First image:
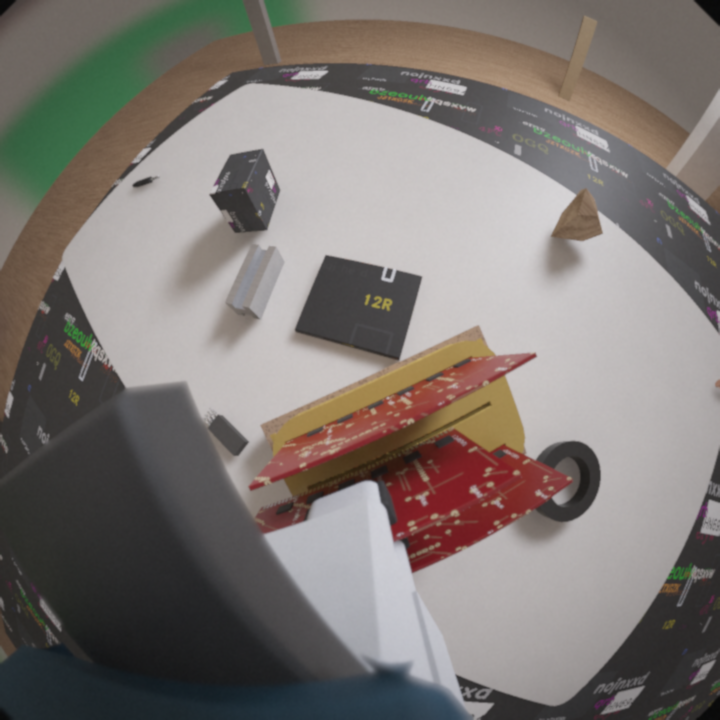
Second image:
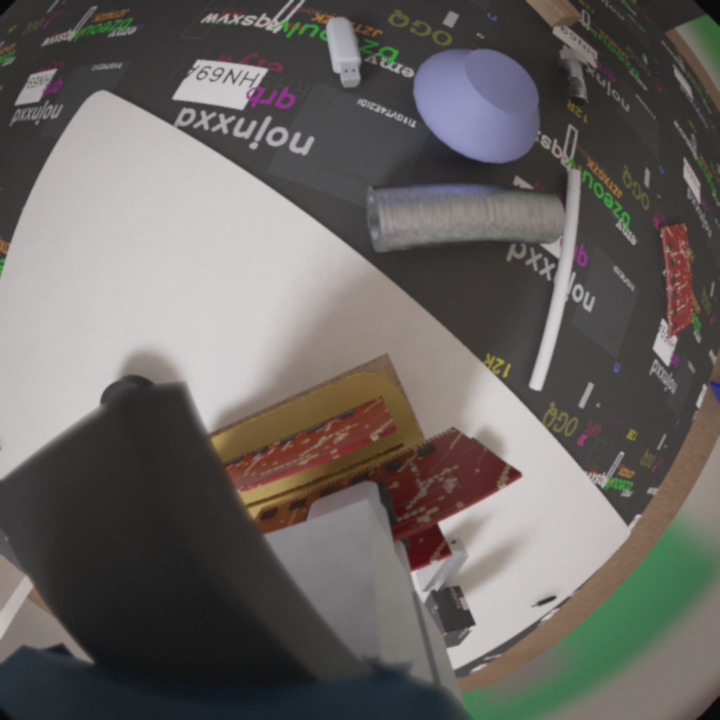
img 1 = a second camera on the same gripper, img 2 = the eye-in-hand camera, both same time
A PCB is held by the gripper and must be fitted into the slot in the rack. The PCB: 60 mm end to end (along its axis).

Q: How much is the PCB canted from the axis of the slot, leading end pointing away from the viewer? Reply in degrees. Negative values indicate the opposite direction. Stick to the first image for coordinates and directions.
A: -1
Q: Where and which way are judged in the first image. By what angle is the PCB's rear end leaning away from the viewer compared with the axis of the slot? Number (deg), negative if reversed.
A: +1
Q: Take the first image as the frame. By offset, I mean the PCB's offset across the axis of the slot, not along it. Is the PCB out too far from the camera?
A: Yes
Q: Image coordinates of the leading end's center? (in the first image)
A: (354, 473)
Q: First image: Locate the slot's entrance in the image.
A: (401, 449)
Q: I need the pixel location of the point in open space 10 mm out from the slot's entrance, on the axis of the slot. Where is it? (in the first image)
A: (405, 455)
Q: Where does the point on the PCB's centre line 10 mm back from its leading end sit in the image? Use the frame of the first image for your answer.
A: (354, 482)
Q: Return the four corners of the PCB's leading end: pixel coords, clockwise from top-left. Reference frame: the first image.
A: (265, 505), (447, 429), (448, 432), (267, 508)
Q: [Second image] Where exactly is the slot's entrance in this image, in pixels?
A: (309, 484)
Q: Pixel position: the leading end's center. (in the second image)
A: (355, 473)
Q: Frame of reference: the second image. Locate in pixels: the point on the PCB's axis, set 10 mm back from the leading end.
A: (355, 482)
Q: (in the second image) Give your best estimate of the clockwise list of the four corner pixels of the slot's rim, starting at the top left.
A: (231, 509), (398, 445), (399, 449), (233, 512)
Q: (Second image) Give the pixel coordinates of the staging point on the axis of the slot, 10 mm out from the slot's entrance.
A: (305, 493)
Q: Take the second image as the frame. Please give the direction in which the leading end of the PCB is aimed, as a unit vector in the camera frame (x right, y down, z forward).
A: [0.00, 0.00, 1.00]
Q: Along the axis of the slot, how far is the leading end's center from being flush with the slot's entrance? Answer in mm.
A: 7 mm
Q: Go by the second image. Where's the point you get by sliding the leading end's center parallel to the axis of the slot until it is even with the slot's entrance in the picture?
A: (355, 467)
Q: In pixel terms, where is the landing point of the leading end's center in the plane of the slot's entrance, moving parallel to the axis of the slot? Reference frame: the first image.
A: (354, 468)
